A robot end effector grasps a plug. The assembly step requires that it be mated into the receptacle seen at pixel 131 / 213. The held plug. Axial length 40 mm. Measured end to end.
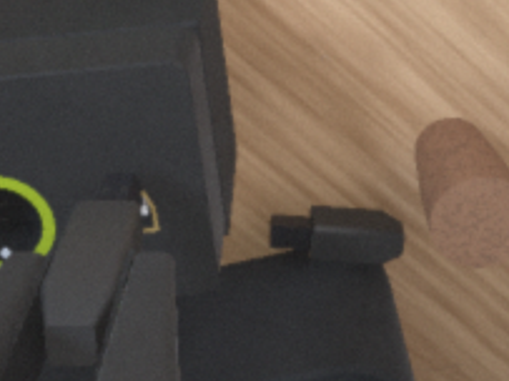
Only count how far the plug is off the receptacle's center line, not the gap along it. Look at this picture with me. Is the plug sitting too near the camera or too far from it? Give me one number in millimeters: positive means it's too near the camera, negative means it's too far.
+9.4 mm

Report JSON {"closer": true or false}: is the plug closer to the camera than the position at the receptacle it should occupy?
{"closer": true}

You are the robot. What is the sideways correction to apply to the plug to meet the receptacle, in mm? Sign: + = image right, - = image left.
+3.5 mm
